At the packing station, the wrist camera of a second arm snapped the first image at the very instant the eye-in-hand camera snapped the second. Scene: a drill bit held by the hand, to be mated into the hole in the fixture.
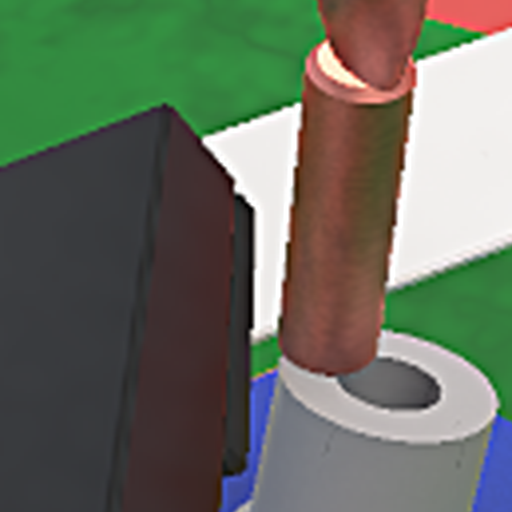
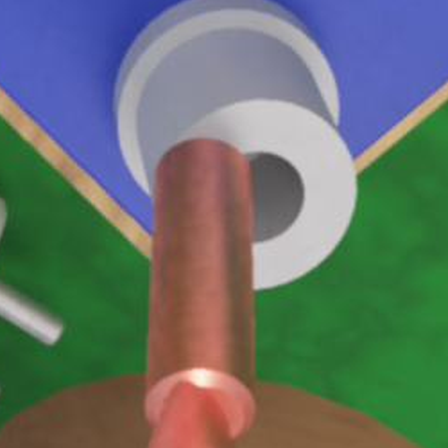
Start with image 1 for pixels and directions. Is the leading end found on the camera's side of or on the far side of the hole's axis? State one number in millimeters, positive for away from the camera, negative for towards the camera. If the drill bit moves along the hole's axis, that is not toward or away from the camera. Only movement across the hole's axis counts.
2

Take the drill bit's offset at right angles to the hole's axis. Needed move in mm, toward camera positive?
2 mm

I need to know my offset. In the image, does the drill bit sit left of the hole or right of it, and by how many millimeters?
Left of it, 6 mm

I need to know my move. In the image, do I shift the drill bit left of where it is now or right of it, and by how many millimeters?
Right of it, 6 mm

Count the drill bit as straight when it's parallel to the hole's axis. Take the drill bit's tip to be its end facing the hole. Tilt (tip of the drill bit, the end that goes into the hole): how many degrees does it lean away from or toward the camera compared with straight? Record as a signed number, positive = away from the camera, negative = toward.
15°

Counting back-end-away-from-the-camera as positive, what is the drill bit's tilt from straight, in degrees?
-15 degrees

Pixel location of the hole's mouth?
(388, 383)

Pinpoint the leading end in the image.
(326, 348)

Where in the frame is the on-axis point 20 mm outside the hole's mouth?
(431, 195)

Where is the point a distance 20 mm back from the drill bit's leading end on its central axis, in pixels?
(347, 186)

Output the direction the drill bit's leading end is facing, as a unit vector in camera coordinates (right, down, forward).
[-0.09, 0.74, 0.67]

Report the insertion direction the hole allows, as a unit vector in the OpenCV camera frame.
[-0.18, 0.87, 0.46]

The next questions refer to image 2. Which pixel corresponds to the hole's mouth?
(255, 198)

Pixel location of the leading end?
(203, 171)

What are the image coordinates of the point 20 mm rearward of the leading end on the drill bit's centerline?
(201, 307)

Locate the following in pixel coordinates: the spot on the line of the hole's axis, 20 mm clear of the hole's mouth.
(288, 292)

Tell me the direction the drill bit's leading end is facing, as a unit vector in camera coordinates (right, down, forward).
[0.01, -0.78, 0.63]

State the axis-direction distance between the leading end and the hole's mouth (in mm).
1

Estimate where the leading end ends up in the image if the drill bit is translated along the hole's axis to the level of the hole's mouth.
(201, 166)

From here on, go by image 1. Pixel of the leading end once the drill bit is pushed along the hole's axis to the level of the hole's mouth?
(324, 358)
